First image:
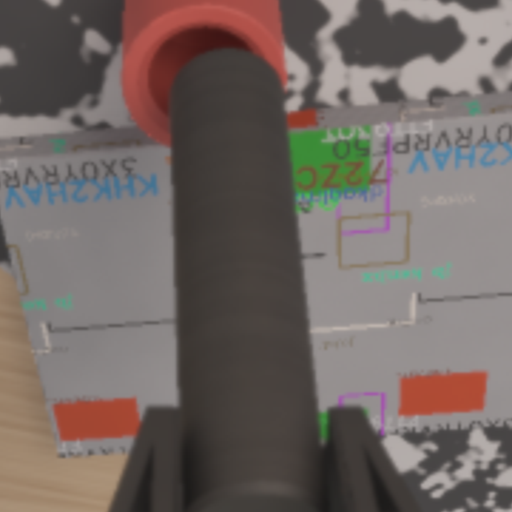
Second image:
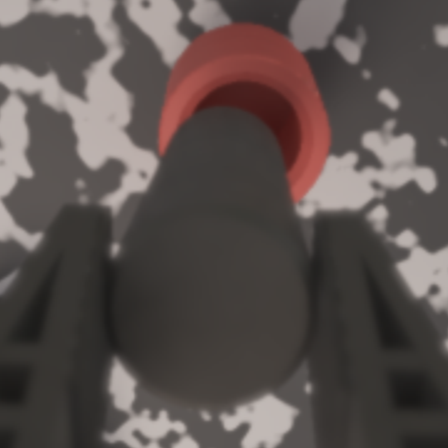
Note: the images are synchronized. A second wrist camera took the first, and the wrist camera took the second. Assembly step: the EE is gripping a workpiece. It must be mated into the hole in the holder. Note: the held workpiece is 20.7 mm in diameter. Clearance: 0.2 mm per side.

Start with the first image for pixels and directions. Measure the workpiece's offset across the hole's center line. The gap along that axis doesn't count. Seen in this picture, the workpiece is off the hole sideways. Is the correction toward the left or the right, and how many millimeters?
Toward the left, 4 mm
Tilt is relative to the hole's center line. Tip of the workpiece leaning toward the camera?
Yes
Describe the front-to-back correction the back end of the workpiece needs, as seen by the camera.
Leaning toward the camera
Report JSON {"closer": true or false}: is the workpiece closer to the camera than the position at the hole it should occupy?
{"closer": true}
